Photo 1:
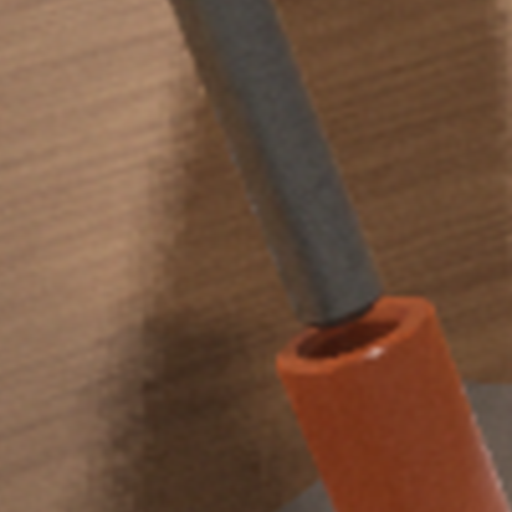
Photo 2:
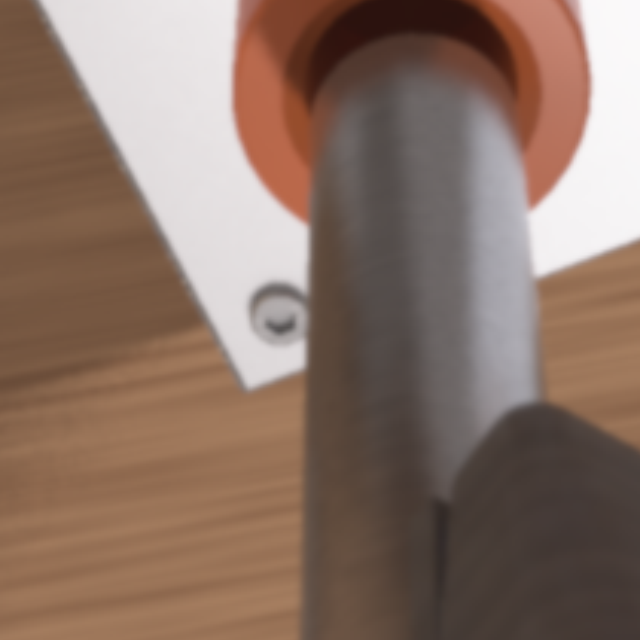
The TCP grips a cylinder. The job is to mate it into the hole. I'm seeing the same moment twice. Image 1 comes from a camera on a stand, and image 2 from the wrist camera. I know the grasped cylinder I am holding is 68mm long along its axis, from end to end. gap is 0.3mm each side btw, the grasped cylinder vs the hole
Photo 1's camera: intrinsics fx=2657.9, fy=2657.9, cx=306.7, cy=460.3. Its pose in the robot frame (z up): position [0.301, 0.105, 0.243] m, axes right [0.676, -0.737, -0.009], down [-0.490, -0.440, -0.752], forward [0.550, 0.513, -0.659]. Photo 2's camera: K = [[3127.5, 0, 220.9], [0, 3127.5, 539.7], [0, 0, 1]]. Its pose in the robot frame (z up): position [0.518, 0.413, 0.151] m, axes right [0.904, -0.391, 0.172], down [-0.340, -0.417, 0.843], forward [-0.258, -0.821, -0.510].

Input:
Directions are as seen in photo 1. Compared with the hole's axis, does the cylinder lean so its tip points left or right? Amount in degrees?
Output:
0°
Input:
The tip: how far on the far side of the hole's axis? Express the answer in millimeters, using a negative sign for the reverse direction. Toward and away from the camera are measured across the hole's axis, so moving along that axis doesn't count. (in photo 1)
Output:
0.0
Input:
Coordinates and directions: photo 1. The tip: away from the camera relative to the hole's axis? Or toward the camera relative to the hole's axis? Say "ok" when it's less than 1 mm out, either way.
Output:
ok
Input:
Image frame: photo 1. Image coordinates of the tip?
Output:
(345, 314)
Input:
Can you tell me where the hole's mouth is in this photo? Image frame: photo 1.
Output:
(352, 332)
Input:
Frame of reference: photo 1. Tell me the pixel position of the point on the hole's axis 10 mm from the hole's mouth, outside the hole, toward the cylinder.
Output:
(323, 258)
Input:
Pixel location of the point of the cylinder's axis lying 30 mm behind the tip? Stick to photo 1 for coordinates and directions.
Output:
(256, 87)
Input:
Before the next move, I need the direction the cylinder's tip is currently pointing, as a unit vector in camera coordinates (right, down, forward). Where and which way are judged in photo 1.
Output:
[0.36, 0.87, 0.34]
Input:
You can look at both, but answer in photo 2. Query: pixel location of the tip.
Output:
(413, 117)
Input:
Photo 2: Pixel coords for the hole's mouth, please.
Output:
(411, 97)
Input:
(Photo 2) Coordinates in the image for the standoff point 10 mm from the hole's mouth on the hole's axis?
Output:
(414, 177)
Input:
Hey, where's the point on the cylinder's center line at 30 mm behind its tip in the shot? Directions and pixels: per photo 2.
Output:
(425, 389)
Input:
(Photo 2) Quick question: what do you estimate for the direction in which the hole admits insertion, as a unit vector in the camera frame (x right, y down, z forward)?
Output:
[0.03, -0.55, 0.84]
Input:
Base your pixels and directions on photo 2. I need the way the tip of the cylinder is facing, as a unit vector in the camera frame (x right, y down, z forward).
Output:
[0.03, -0.55, 0.84]
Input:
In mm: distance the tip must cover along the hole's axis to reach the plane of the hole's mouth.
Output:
2.5 mm
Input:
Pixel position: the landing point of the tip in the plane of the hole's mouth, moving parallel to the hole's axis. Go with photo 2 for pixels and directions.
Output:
(412, 98)
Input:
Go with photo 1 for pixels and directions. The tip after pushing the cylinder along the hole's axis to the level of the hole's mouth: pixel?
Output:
(352, 332)
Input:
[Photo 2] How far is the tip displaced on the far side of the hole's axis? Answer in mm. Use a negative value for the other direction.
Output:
0.1
